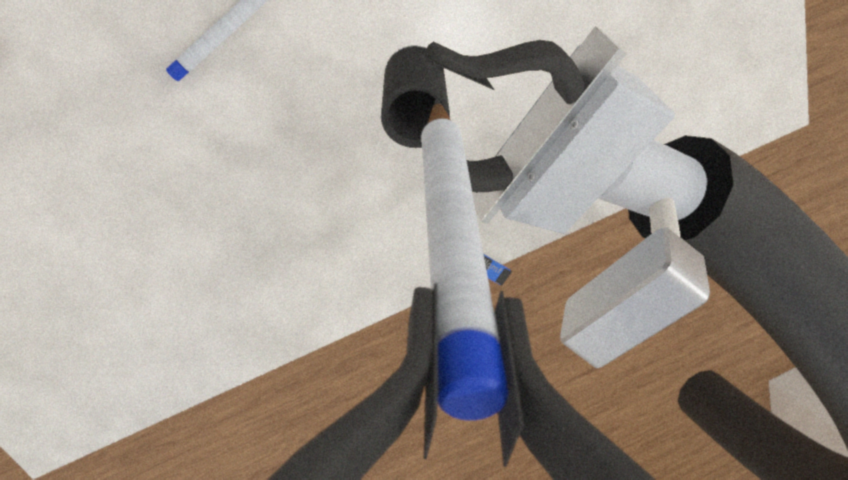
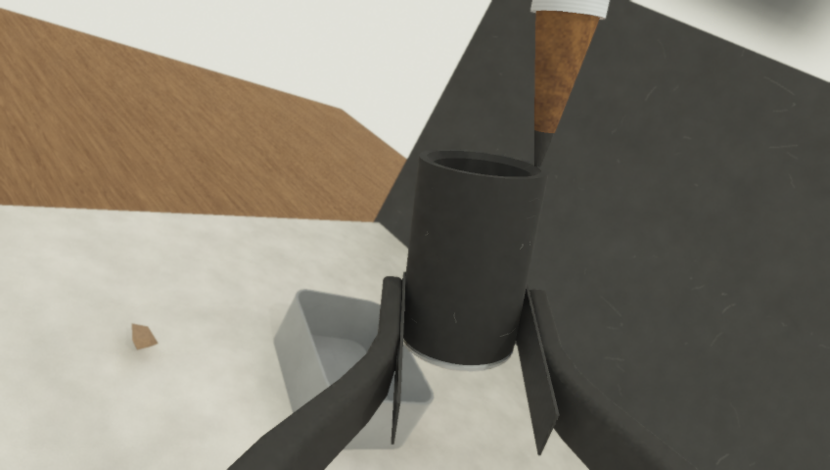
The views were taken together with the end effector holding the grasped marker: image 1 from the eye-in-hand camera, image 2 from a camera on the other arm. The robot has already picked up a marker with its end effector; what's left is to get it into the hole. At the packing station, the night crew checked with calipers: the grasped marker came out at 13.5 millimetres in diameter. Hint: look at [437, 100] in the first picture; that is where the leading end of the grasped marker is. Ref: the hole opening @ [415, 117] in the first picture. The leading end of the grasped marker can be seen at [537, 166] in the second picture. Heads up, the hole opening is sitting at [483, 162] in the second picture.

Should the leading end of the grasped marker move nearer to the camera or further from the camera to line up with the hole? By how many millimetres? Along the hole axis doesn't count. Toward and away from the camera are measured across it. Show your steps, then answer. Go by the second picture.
The second picture: leading end at [537, 166], hole at [483, 162]
The first picture: leading end at [437, 100], hole at [415, 117]
Let g be the gap along the axis, d the offset away from the second picture's camera, and s the offset to the right in the second picture
s ≈ 11.0 mm
In the second picture it looks 0.7 mm out along the axis: 0.98 g + 0.18 d - 0.01 s = 0.7
In the first picture it looks 8.3 mm across the axis (right is positive): -0.72 d + 0.69 s = 8.3
Solving: g = 1.0 mm, d = -1.0 mm
Answer: Further, 1.0 mm
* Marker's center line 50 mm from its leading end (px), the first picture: [445, 171]
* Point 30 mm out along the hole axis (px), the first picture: [416, 157]
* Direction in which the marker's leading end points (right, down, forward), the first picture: [-0.03, -0.63, 0.77]
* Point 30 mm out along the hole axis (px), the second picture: [507, 7]
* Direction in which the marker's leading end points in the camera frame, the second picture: [-0.11, 0.93, 0.34]
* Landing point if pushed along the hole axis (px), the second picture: [536, 171]
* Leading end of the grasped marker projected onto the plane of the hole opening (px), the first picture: [436, 99]
